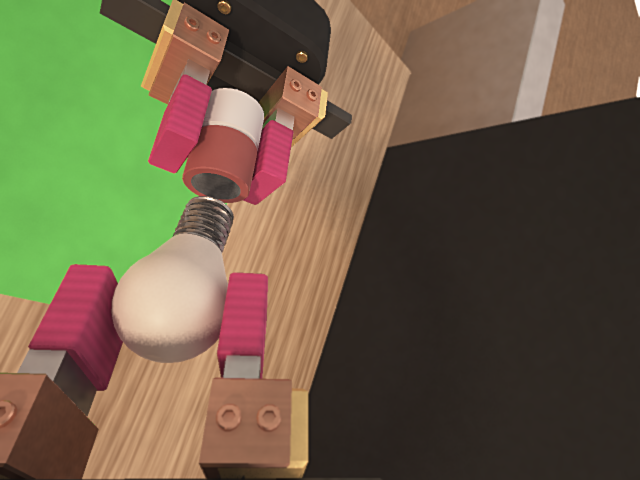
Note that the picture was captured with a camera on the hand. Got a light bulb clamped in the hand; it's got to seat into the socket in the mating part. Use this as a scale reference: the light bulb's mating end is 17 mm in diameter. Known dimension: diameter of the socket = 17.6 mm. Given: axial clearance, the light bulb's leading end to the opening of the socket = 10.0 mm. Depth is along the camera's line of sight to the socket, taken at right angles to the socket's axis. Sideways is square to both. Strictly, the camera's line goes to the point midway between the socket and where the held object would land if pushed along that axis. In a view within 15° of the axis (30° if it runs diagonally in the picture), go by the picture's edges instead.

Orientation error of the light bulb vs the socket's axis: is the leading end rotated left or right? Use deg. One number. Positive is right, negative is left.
5.9

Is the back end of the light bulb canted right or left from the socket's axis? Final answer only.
Left

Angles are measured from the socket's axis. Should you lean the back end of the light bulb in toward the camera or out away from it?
away
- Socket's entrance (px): [216, 187]
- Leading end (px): [210, 211]
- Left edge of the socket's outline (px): [191, 180]
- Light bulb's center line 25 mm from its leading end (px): [187, 271]
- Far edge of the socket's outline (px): [213, 197]
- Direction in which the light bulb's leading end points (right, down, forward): [0.11, -0.78, 0.61]
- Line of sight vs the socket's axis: 61.0 degrees
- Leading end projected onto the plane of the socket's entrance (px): [216, 187]
